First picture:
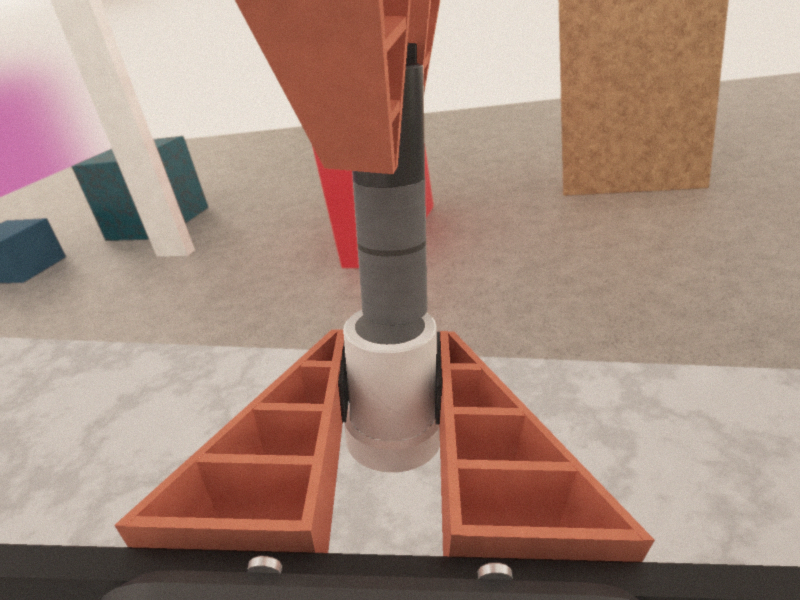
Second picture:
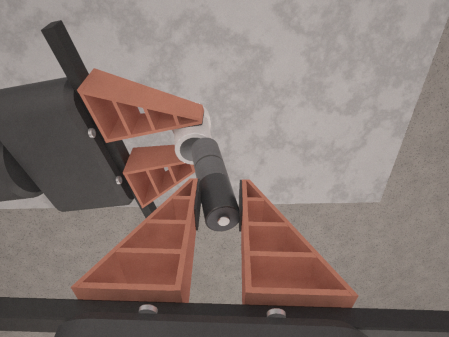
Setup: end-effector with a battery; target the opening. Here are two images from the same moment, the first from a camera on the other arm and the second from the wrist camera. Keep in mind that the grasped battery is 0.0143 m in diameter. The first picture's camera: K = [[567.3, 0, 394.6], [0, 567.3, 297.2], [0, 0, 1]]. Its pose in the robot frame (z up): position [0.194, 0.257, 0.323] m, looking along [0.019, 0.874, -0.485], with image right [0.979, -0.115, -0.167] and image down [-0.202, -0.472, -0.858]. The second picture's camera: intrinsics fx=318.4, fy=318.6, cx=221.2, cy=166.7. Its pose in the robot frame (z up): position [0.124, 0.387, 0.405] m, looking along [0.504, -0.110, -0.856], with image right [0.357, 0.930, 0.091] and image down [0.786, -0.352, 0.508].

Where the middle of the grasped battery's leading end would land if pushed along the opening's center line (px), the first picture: (394, 312)
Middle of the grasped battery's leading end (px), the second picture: (204, 149)
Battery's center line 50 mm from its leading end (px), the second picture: (223, 219)
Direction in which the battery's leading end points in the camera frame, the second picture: [-0.19, -0.59, 0.79]
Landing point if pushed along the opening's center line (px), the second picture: (204, 148)
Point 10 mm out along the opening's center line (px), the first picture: (388, 283)
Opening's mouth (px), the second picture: (194, 149)
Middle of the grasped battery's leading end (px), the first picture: (394, 310)
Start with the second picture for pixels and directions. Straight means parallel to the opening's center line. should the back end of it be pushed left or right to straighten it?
left
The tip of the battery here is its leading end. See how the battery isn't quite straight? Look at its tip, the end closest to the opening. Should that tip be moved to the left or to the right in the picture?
Right
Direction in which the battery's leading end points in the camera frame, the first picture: [0.04, 0.90, 0.43]
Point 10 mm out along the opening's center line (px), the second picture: (195, 161)
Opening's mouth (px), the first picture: (389, 325)
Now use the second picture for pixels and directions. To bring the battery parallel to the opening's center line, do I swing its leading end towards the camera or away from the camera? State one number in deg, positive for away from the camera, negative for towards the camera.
-1
